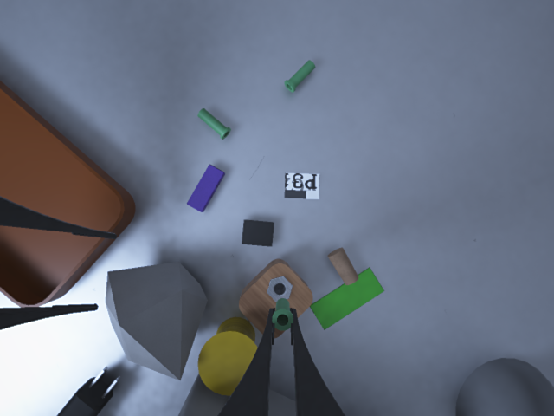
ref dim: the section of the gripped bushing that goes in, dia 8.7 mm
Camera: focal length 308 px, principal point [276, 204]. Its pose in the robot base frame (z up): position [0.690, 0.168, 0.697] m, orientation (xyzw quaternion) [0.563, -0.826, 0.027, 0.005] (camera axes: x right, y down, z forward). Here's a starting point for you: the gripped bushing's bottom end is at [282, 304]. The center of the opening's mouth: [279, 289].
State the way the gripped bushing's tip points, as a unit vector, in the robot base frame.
[-0.02, -0.06, -1.00]

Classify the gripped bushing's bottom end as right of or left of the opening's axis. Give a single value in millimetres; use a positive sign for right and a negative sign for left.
0

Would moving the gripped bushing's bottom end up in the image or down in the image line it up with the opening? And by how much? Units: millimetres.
Up, 1 mm

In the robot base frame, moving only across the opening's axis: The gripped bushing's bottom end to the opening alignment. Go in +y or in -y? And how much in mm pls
0 mm

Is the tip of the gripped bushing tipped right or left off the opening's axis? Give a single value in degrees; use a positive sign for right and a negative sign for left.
4

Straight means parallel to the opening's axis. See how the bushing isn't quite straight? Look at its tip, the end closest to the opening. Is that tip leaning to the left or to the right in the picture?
Right

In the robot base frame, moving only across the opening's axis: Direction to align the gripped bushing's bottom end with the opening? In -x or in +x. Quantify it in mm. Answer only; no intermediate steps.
+x, 1 mm

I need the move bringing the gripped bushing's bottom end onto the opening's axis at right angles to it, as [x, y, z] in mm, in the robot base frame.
[1.0, -0.5, 0.0]
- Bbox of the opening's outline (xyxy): [274, 283, 285, 295]
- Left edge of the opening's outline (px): [274, 289]
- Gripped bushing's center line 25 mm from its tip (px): [282, 318]
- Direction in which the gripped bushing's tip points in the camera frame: [0.02, 0.03, 1.00]
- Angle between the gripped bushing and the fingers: 18°
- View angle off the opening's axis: 13°

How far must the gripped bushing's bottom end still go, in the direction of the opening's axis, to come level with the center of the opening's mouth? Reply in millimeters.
Unclear when looking along the axis: roughly 18 to 44 mm. A side view would settle it.
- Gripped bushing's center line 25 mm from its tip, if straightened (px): [285, 317]
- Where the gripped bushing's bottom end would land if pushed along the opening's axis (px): [279, 290]
